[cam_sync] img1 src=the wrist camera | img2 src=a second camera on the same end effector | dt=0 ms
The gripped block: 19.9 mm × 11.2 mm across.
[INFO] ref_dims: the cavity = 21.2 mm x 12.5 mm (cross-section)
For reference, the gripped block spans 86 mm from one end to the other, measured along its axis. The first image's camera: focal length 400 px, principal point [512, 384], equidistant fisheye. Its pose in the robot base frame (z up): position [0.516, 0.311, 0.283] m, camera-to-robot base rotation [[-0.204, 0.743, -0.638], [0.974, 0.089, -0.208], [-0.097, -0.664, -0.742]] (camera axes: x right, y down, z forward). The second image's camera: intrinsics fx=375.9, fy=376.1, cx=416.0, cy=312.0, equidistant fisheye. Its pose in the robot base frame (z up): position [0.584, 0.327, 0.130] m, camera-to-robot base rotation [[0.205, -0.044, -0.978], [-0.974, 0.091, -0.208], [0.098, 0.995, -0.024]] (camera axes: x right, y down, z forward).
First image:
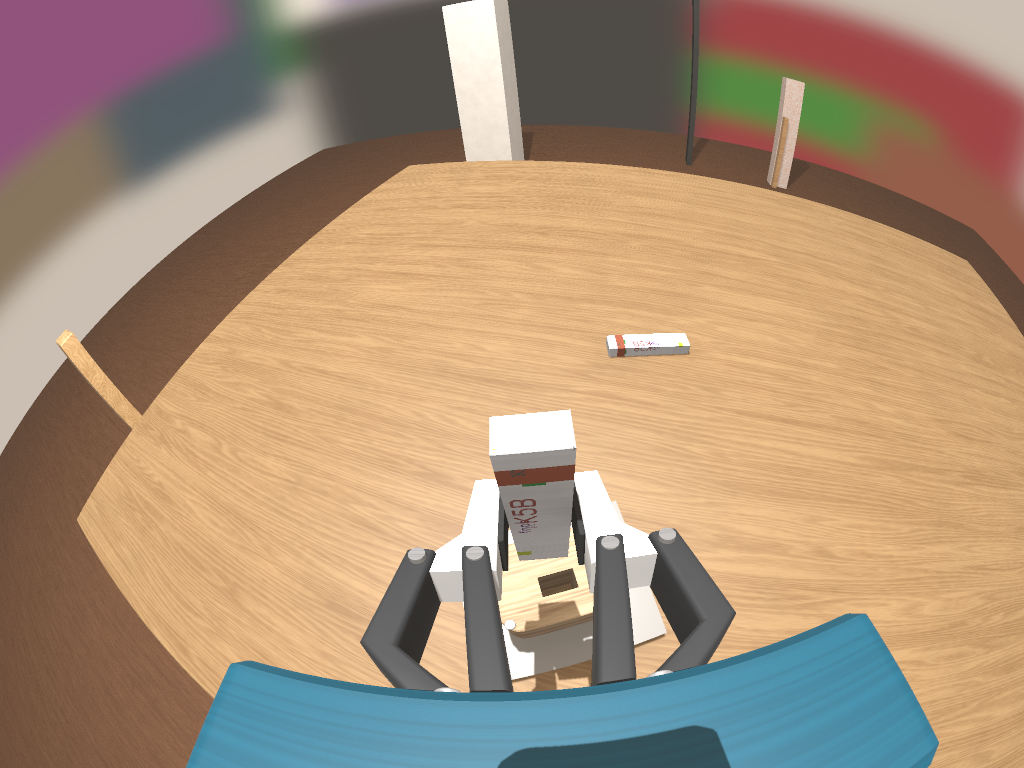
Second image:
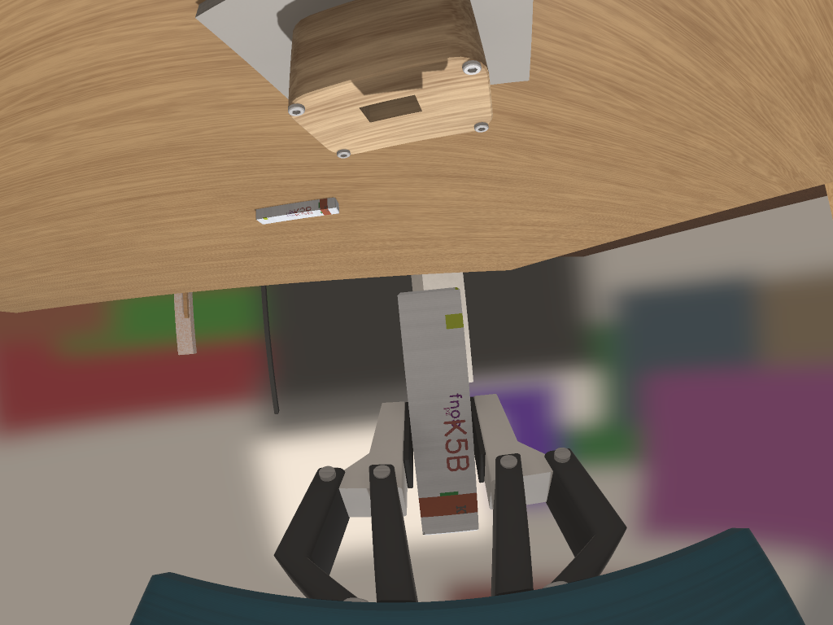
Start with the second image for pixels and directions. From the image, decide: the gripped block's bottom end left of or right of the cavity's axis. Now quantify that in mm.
right, 7 mm
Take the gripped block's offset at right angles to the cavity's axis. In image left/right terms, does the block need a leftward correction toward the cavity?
Yes
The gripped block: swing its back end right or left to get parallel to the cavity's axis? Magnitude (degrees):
0°
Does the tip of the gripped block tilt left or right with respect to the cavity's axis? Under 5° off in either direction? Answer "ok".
ok
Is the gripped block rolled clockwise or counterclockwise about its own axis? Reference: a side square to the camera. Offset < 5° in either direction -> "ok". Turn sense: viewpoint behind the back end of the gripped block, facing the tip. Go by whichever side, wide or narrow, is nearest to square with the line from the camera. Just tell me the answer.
ok
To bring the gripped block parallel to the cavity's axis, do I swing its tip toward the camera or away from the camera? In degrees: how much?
0°
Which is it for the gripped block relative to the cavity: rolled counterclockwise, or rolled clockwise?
clockwise
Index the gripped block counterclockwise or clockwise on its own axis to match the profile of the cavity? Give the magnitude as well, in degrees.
counterclockwise, 11°
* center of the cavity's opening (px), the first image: [557, 582]
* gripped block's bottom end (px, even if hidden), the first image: [542, 547]
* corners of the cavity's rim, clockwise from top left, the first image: [537, 577], [572, 567], [578, 587], [542, 597]
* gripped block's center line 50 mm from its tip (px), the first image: [537, 496]
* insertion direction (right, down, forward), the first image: [0.10, 0.66, 0.74]
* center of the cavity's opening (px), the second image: [391, 109]
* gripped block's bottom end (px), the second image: [428, 291]
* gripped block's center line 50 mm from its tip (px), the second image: [442, 437]
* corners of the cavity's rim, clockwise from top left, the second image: [358, 107], [414, 94], [422, 111], [370, 122]
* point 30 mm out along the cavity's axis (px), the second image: [397, 180]
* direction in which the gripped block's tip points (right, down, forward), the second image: [-0.10, -0.99, 0.02]
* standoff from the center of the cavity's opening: 70 mm
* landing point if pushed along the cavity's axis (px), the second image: [408, 106]
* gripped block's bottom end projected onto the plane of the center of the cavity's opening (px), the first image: [546, 584]
